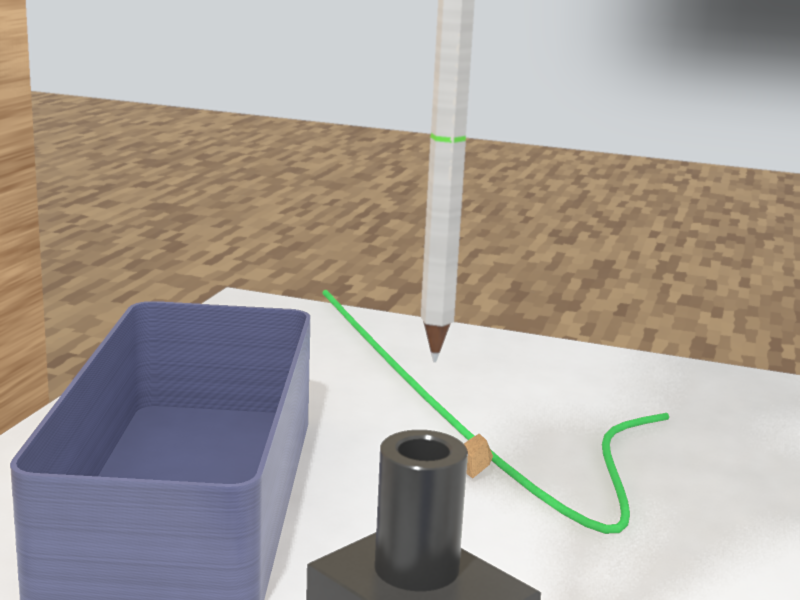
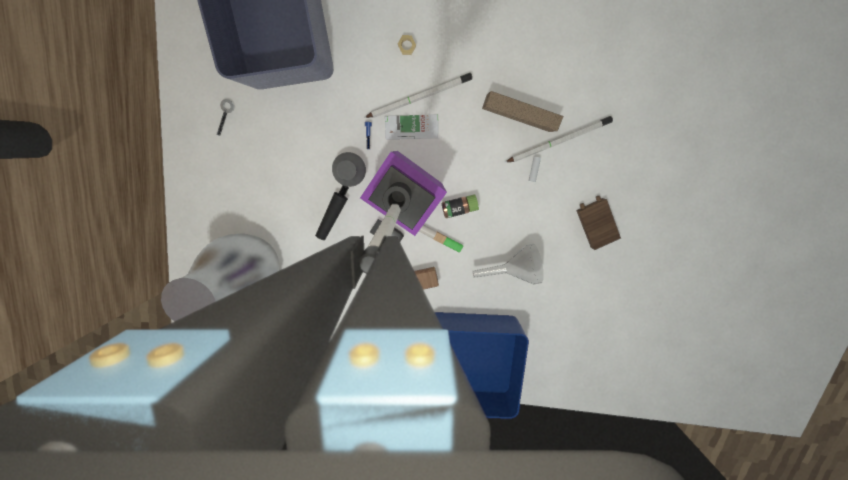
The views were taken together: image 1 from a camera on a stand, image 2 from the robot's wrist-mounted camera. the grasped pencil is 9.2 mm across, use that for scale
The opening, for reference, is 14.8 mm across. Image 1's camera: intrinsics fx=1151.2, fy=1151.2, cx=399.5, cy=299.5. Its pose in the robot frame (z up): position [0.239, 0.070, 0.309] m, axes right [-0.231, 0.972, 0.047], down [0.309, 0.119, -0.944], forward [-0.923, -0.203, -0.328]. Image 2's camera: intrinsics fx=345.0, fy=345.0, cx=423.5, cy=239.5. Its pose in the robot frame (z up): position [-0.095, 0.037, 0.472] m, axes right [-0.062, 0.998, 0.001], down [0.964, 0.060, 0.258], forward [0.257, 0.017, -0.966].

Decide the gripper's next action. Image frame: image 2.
It's lined up and straight, so slide it straight in.
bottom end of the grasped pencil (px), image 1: (434,362)
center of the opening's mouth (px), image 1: (423,448)
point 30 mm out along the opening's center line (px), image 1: (429,348)
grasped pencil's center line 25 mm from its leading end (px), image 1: (439,274)
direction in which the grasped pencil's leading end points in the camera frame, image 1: [-0.05, 0.94, 0.33]
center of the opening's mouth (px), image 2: (396,200)
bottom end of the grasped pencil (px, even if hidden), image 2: (396,206)
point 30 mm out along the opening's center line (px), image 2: (393,205)
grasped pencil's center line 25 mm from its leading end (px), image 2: (393,212)
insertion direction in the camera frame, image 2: [0.00, -0.26, 0.97]
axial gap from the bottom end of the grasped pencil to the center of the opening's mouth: 27.0 mm
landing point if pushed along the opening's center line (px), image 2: (398,201)
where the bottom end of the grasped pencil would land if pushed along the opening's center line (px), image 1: (429,451)
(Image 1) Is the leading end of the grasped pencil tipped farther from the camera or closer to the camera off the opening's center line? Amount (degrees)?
0°
